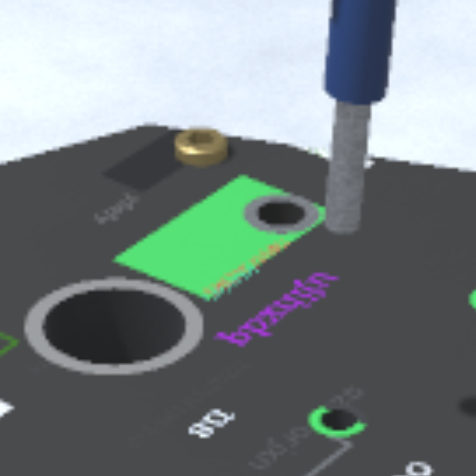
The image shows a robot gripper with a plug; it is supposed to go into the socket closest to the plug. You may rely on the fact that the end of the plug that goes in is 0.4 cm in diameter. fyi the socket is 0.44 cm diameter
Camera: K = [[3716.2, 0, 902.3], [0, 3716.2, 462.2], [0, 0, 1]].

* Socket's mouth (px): [338, 420]
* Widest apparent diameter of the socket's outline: 38 px
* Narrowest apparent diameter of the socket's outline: 21 px
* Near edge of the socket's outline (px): [338, 431]
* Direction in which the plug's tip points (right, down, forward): [-0.17, 0.82, 0.54]
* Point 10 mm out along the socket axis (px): [339, 349]
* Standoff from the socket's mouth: 2.6 cm

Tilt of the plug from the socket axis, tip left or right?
Left
